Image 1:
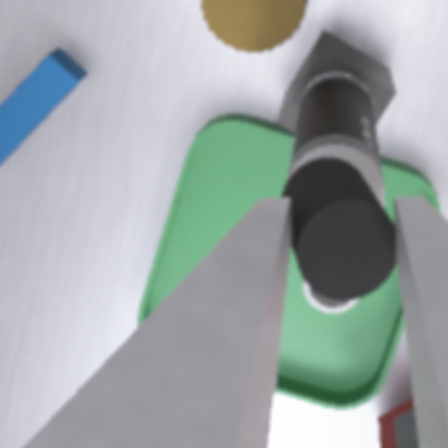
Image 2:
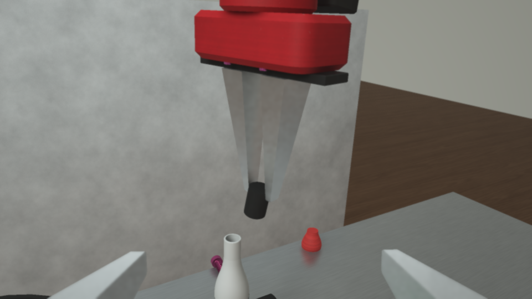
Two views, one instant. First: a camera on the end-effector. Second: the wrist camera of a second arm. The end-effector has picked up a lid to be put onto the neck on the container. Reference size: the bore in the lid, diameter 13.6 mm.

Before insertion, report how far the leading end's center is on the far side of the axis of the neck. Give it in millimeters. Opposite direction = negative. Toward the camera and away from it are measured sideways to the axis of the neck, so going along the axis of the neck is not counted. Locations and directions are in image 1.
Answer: -23.7
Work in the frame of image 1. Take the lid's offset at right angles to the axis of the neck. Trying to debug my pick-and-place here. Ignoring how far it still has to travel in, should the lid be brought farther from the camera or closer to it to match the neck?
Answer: Farther
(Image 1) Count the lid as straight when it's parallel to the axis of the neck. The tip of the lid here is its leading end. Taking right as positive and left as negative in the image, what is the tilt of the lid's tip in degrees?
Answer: -10.7°
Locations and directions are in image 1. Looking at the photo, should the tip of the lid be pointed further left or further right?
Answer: It should be pointed further right.
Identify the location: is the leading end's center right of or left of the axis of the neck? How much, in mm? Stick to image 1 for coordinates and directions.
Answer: Left, 2.2 mm
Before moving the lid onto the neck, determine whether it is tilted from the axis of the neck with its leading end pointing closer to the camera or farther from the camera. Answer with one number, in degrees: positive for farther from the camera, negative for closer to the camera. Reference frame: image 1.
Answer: 1.9
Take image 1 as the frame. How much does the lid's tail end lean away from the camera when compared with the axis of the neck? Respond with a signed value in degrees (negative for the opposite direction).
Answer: -1.9
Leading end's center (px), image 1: [325, 200]
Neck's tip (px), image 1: [333, 284]
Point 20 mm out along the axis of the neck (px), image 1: [332, 337]
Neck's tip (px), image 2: [232, 238]
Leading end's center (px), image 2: [254, 212]
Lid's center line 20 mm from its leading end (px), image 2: [259, 191]
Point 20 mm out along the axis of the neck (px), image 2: [232, 214]
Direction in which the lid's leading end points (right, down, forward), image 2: [-0.19, 0.88, 0.43]
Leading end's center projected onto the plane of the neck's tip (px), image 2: [254, 226]
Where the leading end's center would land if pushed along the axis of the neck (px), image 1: [326, 177]
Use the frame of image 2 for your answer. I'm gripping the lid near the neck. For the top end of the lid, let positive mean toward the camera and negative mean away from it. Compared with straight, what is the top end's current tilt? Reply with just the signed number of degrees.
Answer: 6.9
